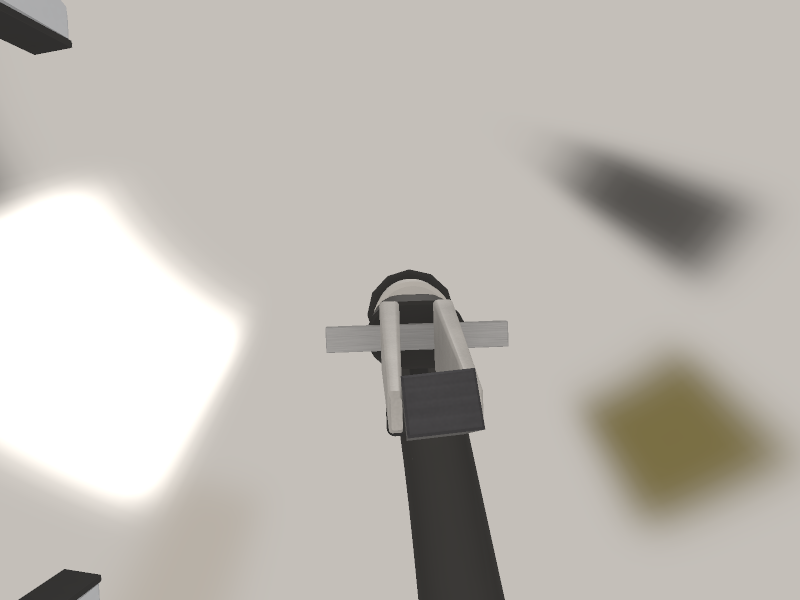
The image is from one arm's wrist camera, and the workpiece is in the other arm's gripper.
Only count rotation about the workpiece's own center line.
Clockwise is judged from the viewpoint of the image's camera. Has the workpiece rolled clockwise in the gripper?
no

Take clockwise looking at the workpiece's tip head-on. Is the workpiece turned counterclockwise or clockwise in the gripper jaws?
counterclockwise

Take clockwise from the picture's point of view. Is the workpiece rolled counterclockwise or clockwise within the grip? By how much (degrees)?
counterclockwise, 4°
